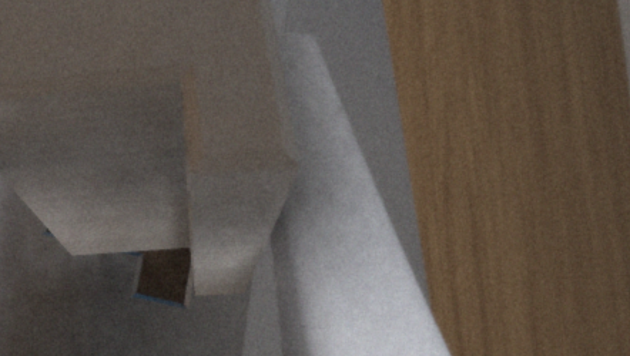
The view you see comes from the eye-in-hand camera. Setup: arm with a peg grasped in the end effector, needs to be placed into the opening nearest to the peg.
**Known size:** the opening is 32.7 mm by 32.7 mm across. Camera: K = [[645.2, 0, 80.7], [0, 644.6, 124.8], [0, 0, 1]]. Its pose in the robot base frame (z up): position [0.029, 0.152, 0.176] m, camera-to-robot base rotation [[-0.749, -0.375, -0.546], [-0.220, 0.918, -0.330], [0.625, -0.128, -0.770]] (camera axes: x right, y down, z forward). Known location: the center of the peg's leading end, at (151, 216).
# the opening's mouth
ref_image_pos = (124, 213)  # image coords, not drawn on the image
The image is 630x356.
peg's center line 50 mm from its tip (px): (123, 110)
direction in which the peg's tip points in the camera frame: [0.17, 0.38, 0.91]
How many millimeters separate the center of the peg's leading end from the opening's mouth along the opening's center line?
Can't tell exactly from nearly end-on: probably 13 to 29 mm. A side view would help.
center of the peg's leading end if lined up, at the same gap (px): (132, 191)
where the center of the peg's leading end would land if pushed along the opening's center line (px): (141, 235)
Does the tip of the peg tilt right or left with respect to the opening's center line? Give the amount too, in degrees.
right, 10°
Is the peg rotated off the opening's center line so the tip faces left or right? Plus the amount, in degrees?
right, 10°
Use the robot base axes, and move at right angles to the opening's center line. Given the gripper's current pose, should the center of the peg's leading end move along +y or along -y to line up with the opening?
-y
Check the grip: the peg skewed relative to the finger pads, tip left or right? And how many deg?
right, 10°
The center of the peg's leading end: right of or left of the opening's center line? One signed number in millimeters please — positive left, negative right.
-3.5
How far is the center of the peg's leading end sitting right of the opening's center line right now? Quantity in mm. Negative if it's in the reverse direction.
3.5
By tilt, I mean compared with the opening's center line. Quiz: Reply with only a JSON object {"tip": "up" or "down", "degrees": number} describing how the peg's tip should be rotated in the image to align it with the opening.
{"tip": "up", "degrees": 3}
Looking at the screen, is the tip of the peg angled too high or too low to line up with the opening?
Too low
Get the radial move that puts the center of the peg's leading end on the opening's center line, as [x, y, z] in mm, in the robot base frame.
[3.5, -4.0, -2.8]
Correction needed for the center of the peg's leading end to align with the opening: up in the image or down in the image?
up
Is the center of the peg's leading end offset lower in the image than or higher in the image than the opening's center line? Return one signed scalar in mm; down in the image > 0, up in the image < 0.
4.8
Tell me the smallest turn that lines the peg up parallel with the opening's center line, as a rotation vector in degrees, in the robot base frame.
[-1, -10, 1]
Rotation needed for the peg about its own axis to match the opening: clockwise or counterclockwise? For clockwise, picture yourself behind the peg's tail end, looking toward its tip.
clockwise
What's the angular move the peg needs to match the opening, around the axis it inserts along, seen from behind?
15 degrees clockwise
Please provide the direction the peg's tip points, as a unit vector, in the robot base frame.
[-0.76, 0.02, -0.65]
